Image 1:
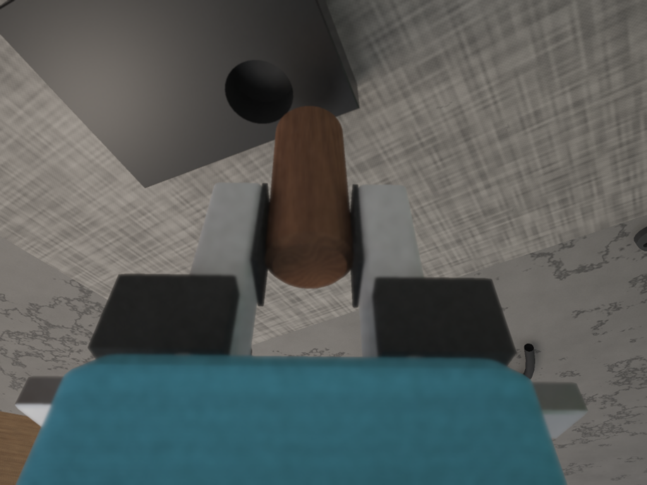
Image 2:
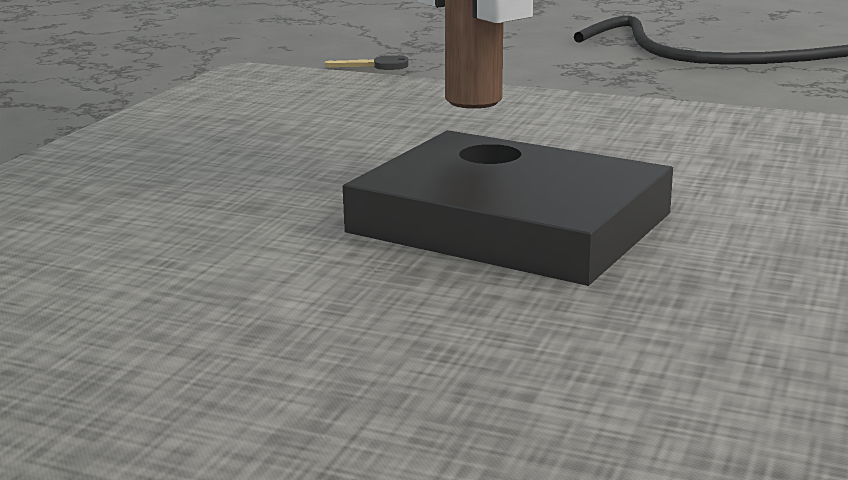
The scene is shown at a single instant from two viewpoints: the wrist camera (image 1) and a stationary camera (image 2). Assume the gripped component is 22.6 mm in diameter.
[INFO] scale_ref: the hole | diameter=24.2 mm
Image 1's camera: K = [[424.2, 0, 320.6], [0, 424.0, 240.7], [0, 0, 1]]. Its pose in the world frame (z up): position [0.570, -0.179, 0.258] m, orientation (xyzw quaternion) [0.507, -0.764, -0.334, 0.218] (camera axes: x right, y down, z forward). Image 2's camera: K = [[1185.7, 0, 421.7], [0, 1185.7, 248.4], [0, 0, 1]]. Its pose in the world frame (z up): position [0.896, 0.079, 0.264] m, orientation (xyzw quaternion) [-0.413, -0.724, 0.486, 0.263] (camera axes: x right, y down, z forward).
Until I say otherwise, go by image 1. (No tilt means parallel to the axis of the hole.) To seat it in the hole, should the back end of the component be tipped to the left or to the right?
left

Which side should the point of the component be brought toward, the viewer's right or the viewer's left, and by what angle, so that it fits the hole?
The viewer's right, 1.7°

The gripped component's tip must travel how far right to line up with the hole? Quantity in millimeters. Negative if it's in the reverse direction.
-19

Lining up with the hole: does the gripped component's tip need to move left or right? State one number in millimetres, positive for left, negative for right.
+19

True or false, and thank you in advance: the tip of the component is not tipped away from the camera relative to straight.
True

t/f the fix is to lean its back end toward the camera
true

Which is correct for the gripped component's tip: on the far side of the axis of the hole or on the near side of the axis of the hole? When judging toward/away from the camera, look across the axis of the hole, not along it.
Far side

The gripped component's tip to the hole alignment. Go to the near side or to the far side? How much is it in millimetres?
Near side, 3 mm
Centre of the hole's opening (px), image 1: (259, 93)
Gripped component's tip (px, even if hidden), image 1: (309, 132)
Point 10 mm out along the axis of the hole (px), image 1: (256, 108)
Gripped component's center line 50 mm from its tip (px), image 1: (309, 244)
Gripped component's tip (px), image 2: (473, 102)
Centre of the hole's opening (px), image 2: (490, 153)
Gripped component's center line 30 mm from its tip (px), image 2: (474, 27)
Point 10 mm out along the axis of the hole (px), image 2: (490, 129)
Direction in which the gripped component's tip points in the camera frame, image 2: [0.01, 0.94, 0.35]
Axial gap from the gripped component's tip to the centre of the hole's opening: 15 mm
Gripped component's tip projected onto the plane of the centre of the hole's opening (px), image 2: (473, 139)
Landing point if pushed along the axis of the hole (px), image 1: (310, 109)
